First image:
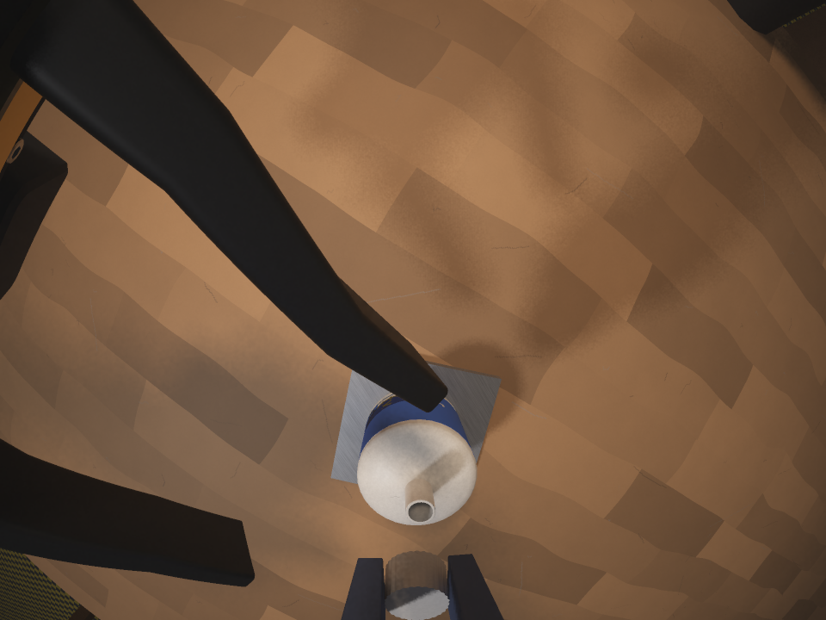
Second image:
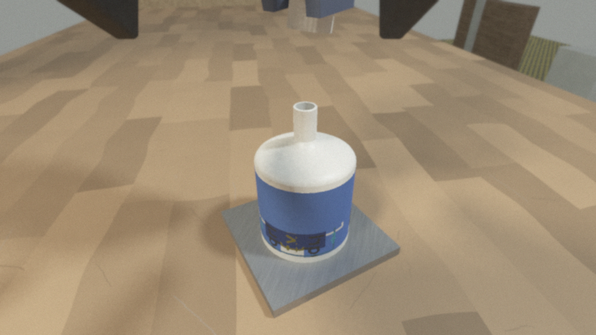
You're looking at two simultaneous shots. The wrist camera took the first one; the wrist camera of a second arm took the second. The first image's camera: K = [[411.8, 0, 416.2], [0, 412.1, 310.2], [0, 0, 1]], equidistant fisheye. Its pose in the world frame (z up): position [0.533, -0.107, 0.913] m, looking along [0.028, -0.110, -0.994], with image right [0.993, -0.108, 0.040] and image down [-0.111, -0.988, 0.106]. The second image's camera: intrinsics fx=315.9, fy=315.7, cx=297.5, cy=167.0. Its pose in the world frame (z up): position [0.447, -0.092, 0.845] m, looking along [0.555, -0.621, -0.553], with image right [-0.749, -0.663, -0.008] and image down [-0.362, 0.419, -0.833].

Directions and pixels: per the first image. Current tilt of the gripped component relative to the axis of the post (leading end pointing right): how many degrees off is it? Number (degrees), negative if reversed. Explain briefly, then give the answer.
Leading end at (415,569)
10 mm back along its center line: (416,597)
If it were straight, that would be at (417,593)
The difference has a component of 1.0 px left
At about 3.87 px/mm, that's 1.0 / 3.87 = 0.3 mm
Its back end leans asin(0.3 / 10) = 2° that way, so its leading end points right
So: 2
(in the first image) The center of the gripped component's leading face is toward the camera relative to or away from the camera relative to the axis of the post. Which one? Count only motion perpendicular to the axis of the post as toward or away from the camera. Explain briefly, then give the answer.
The first image: leading end at (415,569), post at (420,512)
The second image: leading end at (309,29), post at (305,106)
Let g be the gap along the axis, d the offset away from the first image's camera, and s the offset to the right in the first image
s ≈ -2.8 mm
In the first image it looks 16.7 mm out along the axis: 0.56 g + 0.83 d + 0.01 s = 16.7
In the second image it looks 27.8 mm out along the axis: 0.92 g + 0.28 d + 0.26 s = 27.8
Solving: g = 31.3 mm, d = -1.0 mm
So: Toward
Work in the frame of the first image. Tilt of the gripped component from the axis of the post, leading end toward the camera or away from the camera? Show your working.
If it were straight, the gripped component would be seen about 42° from end-on
It's seen about 51° from end-on
Its back end leans 51 - 42 = 9° away from the camera, so its leading end points toward the camera
So: Toward
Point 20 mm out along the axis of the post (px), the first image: (423,547)
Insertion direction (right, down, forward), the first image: [-0.04, -0.11, 0.99]
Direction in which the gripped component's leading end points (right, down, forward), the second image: [-0.12, 0.87, 0.47]
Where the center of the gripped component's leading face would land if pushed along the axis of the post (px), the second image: (308,108)
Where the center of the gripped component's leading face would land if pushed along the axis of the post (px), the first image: (412,510)
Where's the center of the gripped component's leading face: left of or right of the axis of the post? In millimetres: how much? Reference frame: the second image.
Right, 1.3 mm
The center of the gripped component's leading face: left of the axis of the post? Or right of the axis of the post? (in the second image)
Right
